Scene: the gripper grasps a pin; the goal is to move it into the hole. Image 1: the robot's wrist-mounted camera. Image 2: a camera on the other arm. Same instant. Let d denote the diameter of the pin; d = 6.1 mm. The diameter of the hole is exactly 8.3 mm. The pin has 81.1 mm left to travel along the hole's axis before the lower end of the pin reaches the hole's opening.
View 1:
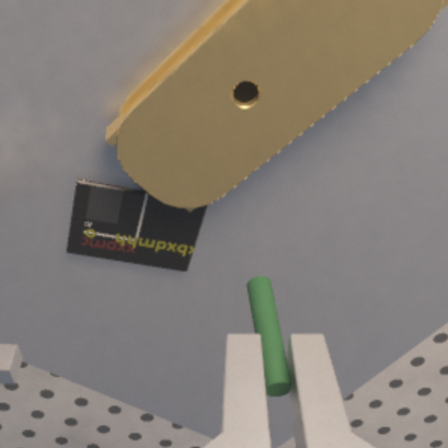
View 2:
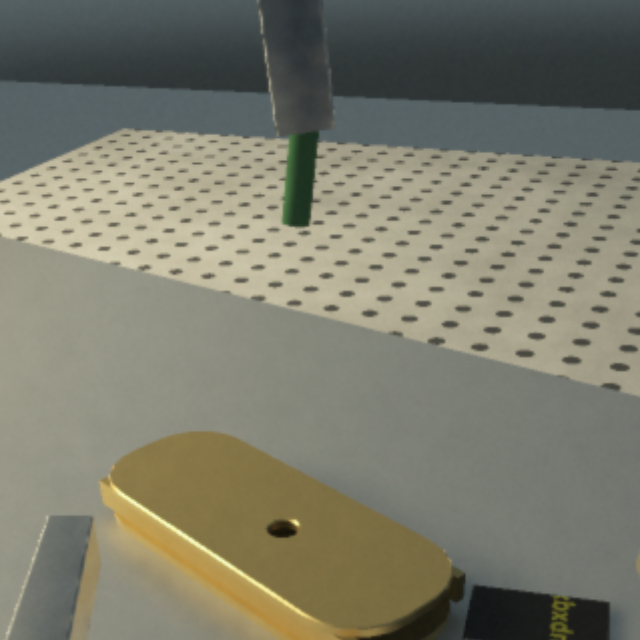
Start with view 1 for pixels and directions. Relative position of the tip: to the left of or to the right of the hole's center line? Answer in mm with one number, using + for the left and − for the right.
4.6

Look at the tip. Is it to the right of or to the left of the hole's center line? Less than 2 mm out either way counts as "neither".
left

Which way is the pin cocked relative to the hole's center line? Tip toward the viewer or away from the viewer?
toward

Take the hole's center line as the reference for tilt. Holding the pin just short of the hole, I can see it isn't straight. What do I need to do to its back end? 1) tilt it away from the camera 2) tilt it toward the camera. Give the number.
2

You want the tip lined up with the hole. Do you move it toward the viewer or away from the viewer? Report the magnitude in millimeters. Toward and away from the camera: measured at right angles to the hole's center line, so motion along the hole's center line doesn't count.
5.2 mm toward

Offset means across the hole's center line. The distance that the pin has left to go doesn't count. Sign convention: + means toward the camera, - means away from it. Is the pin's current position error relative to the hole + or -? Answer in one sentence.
The error is -.
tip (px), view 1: (258, 284)
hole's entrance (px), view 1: (245, 94)
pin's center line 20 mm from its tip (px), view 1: (271, 349)
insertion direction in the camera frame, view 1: [-0.04, -0.75, 0.66]
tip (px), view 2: (295, 223)
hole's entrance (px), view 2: (283, 528)
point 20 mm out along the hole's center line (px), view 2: (280, 463)
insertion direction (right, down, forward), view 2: [0.05, 0.80, 0.59]
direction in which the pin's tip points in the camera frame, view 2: [-0.08, 0.83, 0.55]
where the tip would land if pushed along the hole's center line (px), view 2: (305, 535)
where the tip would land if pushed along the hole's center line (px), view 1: (233, 112)

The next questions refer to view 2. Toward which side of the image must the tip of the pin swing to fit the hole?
Right

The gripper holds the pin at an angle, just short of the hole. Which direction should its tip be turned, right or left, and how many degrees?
Right, 7.2 degrees

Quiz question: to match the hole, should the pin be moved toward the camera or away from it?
Away from it

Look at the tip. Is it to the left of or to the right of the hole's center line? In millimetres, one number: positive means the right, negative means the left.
5.9
